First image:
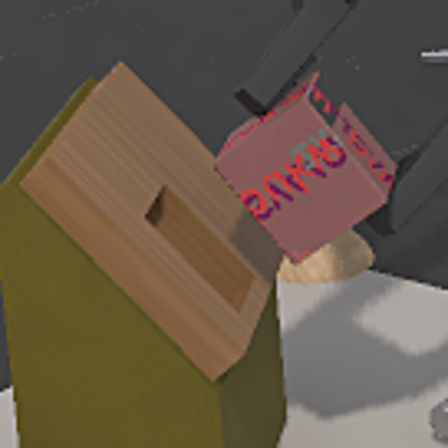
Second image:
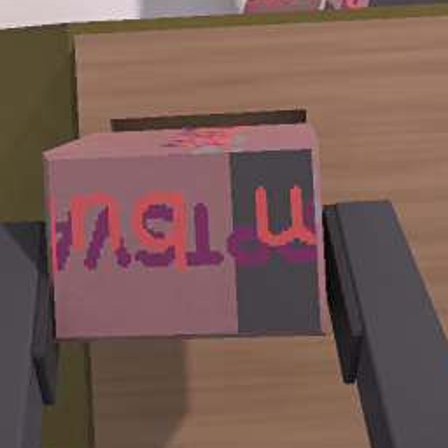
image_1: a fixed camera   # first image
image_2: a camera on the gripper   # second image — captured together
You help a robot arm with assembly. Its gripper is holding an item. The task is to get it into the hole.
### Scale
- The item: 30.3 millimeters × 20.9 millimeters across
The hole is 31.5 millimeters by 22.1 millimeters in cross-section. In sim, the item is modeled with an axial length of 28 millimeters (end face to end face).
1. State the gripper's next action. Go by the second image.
Swing the item's tail end 6° to the right, pivoting on its leading end. Move the item 1.0 mm to the right. Then slide it straight in.
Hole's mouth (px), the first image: (200, 247)
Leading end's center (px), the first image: (260, 200)
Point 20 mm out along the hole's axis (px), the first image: (259, 195)
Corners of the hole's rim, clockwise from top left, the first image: (164, 183), (255, 276), (239, 314), (144, 217)
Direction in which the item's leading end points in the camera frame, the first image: [-0.74, 0.60, 0.32]
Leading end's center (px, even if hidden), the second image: (206, 202)
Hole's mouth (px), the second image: (211, 182)
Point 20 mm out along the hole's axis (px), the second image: (213, 202)
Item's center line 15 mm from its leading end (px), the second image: (195, 222)
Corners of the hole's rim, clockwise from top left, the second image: (110, 119), (305, 109), (312, 246), (117, 257)
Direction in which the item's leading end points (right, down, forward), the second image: [0.08, 0.01, 1.00]
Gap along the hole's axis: 19.4 mm
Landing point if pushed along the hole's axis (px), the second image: (205, 183)
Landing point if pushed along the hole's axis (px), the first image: (203, 250)

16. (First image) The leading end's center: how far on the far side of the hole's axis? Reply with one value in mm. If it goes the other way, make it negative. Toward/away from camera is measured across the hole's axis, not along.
+0.2
